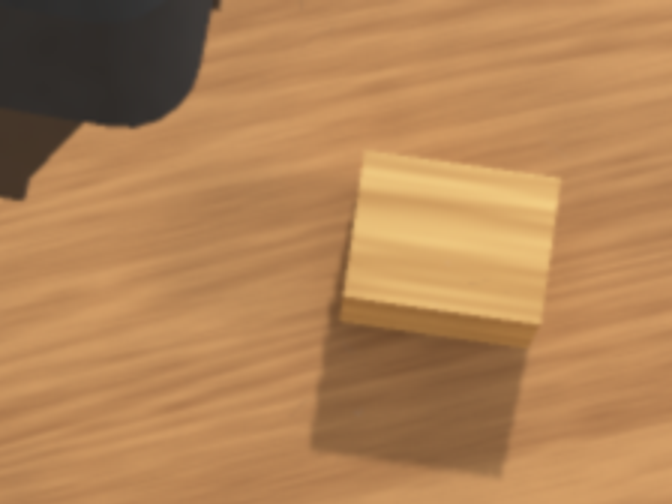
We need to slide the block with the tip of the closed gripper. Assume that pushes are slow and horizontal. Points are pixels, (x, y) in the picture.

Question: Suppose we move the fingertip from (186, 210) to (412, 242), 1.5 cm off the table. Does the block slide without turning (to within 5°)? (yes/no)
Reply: yes

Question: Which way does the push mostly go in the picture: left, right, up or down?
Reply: right
